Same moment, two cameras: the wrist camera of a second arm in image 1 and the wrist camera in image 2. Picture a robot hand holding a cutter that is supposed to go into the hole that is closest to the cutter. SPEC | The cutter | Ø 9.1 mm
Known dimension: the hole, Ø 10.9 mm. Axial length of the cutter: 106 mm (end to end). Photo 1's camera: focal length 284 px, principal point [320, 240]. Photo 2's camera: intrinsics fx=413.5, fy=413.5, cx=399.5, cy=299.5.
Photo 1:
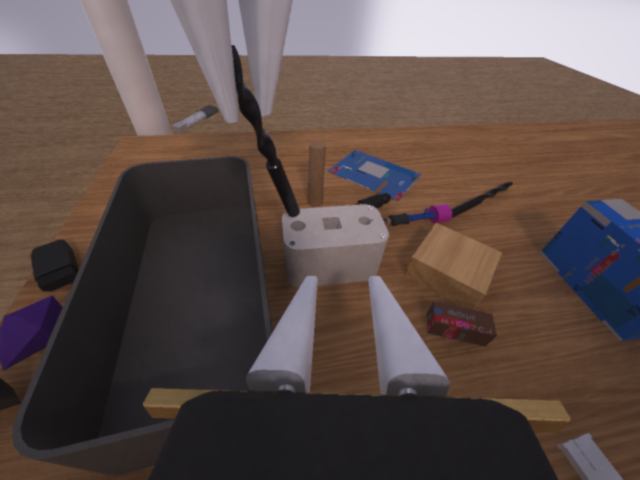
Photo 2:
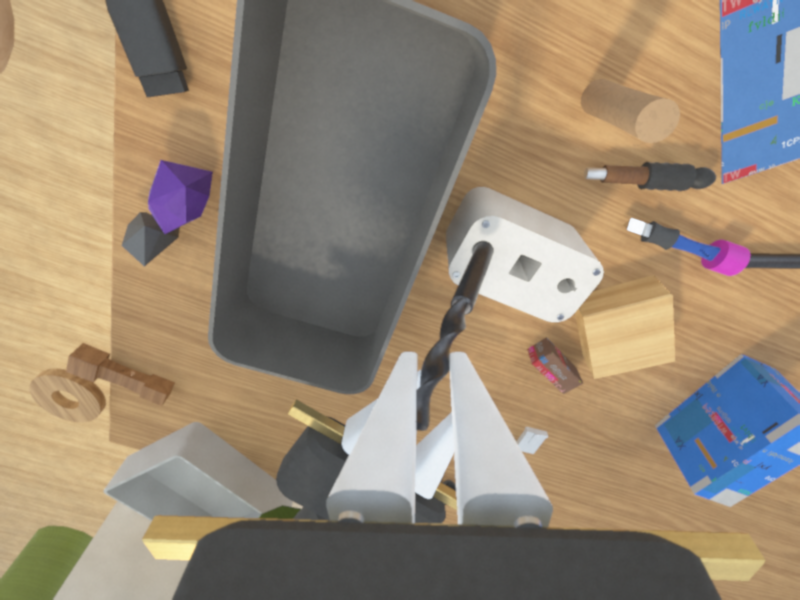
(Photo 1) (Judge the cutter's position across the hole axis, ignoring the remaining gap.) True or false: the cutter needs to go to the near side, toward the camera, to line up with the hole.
True

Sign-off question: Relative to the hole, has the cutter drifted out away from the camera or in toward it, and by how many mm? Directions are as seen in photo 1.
Out away from the camera, 4.1 mm

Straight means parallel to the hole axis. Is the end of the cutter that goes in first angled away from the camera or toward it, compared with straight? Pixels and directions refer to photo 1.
away

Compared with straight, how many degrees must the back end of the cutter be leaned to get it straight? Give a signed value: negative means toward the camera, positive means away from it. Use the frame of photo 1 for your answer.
+11°

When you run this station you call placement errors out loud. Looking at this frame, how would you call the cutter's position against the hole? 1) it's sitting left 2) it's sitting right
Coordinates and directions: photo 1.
1

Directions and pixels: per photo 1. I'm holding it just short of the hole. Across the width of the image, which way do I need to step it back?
To the right.

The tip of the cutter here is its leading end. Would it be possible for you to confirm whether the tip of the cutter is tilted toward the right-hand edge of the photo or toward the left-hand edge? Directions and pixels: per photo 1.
It is tilted toward the right-hand edge.

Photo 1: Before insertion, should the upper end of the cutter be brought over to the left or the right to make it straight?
right
